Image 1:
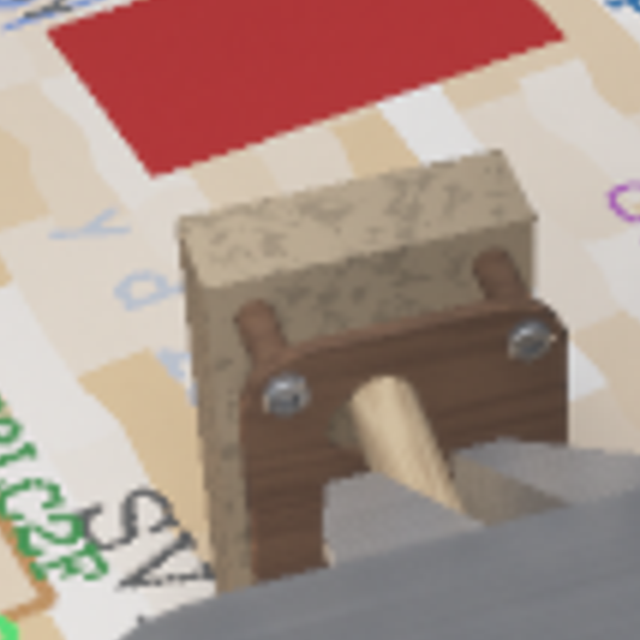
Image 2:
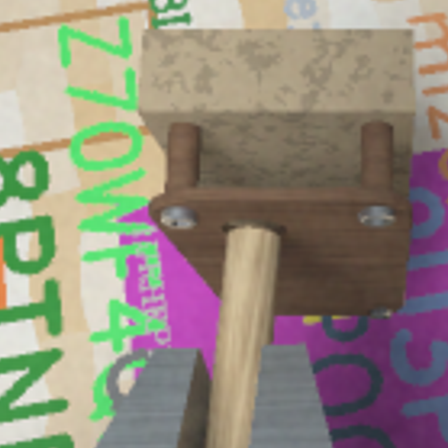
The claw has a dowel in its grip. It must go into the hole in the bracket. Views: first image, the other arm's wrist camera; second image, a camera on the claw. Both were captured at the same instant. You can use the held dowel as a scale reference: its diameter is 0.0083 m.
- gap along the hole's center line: 2.2 mm
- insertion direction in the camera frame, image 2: [-0.01, -0.97, 0.26]
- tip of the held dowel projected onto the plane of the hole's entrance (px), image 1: [375, 389]
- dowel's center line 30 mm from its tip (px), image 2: [236, 426]
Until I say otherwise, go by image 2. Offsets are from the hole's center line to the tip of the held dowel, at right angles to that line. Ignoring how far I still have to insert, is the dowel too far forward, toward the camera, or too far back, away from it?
It's too far forward.
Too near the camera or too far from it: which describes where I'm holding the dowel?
Too near the camera.
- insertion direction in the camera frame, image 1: [-0.28, -0.73, 0.62]
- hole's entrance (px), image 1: [368, 423]
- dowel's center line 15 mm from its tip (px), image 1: [412, 478]
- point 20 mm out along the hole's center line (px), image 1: [417, 536]
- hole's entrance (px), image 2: [254, 229]
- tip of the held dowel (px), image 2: [255, 232]
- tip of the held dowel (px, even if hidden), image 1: [380, 401]
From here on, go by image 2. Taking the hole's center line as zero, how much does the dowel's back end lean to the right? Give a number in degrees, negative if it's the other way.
-3
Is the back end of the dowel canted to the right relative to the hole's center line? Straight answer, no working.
no
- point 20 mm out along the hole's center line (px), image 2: [250, 352]
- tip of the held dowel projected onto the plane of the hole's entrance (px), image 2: [255, 219]
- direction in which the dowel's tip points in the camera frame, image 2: [0.03, -0.94, 0.35]
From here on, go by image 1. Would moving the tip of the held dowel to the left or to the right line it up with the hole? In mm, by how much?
left, 2.4 mm
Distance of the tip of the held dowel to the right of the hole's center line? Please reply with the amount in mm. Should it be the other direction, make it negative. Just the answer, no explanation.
2.4
